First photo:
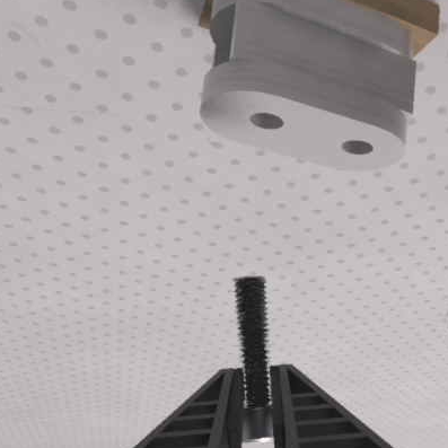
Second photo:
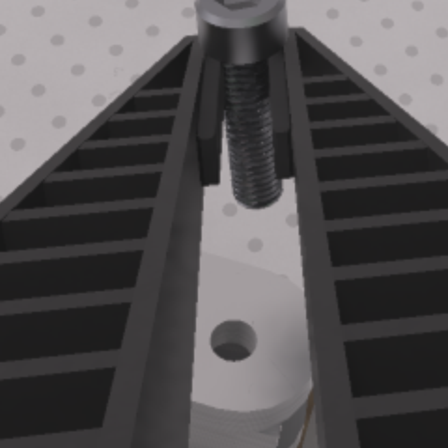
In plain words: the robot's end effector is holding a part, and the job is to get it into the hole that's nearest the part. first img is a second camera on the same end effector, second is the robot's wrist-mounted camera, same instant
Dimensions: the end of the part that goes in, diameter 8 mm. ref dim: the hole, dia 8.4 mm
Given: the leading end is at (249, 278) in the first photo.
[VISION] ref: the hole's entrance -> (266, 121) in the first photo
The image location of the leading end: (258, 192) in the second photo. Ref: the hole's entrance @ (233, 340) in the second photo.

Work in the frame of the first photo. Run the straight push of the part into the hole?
Not yet. Swing the part's back end 10° left and 4° closer to the camera, pivoting on its leading end. Move the part 1.3 mm closer to the camera. Then guide it straight in.
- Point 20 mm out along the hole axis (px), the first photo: (258, 199)
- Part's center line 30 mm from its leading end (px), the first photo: (258, 404)
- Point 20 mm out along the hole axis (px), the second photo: (244, 272)
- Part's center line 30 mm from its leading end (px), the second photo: (244, 42)
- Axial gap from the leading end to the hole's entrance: 39.0 mm
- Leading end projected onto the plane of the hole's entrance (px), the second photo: (235, 333)
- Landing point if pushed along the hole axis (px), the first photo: (265, 123)
